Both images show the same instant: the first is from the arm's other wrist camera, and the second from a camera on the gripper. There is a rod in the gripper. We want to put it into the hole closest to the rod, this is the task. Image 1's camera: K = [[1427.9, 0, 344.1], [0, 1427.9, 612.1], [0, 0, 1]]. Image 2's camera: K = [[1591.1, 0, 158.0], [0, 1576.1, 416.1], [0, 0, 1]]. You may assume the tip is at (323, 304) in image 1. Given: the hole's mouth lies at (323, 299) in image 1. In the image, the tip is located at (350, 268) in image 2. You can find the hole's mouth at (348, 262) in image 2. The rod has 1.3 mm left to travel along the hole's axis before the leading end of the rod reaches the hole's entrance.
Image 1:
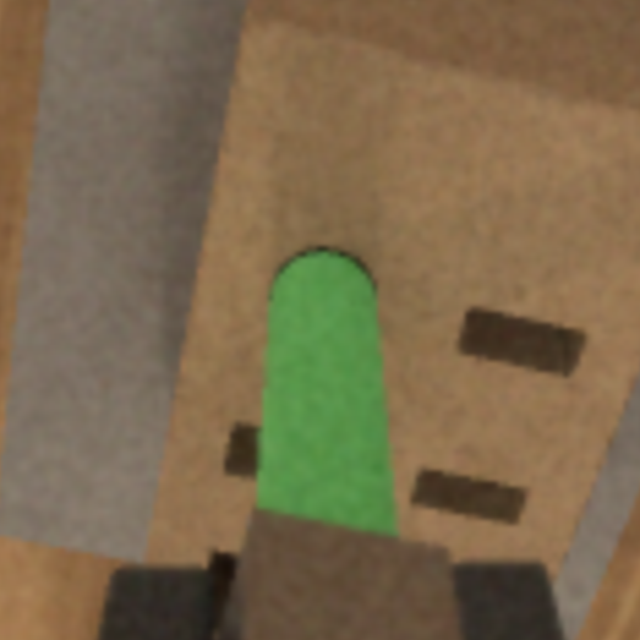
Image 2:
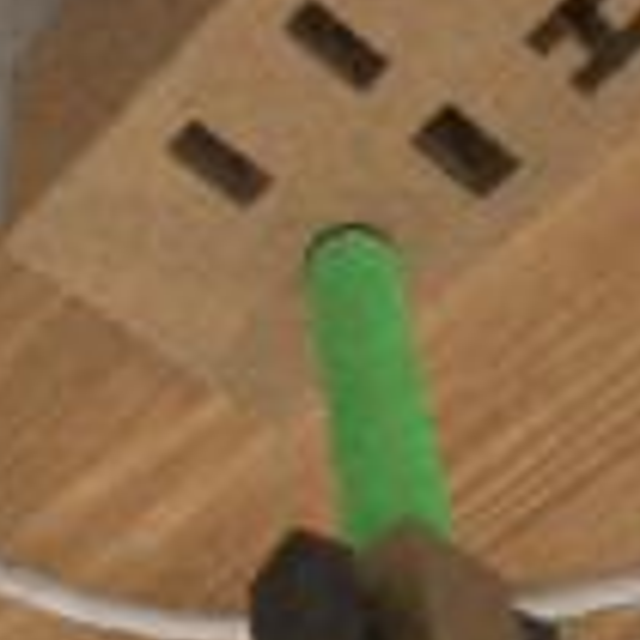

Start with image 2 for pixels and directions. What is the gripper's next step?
Swing the rod's rear end 2.5° right, pivoting on its tip. Then guide it straight in.
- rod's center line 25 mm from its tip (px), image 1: (324, 410)
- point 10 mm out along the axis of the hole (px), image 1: (322, 341)
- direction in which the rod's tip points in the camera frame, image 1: [-0.02, -0.57, 0.82]
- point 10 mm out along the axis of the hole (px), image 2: (359, 305)
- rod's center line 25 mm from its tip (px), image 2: (371, 387)
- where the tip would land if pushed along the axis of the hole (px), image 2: (348, 262)
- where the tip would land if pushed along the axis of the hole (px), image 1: (323, 299)
